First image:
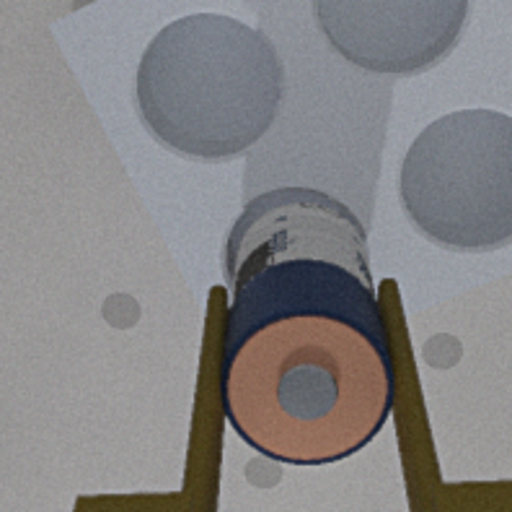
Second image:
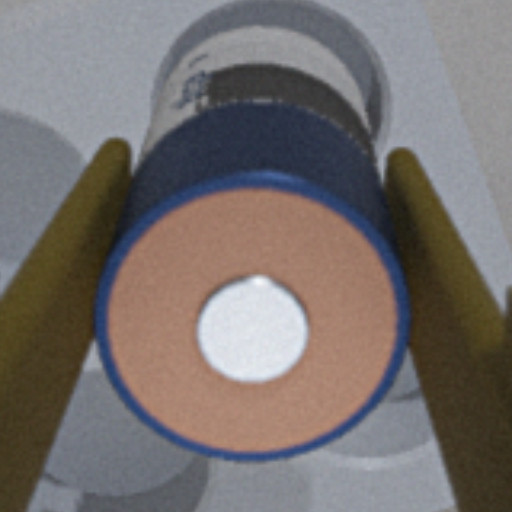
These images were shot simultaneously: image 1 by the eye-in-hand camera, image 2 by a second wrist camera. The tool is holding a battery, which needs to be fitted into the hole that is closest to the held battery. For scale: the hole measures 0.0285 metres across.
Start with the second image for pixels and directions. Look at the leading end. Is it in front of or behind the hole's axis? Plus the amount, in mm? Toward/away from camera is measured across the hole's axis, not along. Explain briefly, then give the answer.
The second image: leading end at (260, 128), hole at (272, 112)
The first image: leading end at (301, 264), hole at (294, 259)
Let g be the gap along the axis, d the offset away from the second image's camera, and s the offset to the right in the second image
s ≈ -1.6 mm
In the second image it looks 1.8 mm out along the axis: 0.31 g + 0.95 d + 0.02 s = 1.8
In the first image it looks 1.0 mm out along the axis: 0.36 g - 0.91 d + 0.21 s = 1.0
Solving: g = 4.7 mm, d = 0.4 mm
=> 0.4 mm behind
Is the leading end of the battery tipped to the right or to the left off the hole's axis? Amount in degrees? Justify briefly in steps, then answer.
Leading end at (260, 128)
50 mm back along its center line: (252, 324)
If it were straight, that would be at (274, 325)
The difference has a component of 21.3 px to the left
At about 12.3 px/mm, that's 21.3 / 12.3 = 1.7 mm
Its tail end leans asin(1.7 / 50) = 2° that way, so its leading end points to the right
=> 2° right
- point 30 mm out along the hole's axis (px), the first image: (290, 322)
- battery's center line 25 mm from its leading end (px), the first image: (304, 318)
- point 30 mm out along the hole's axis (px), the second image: (281, 203)
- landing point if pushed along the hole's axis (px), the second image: (259, 116)
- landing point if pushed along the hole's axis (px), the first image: (302, 256)
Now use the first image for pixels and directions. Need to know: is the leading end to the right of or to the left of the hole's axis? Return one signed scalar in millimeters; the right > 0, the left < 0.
+1.5
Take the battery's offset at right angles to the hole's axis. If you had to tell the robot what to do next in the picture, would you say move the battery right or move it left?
I'd say move it left.
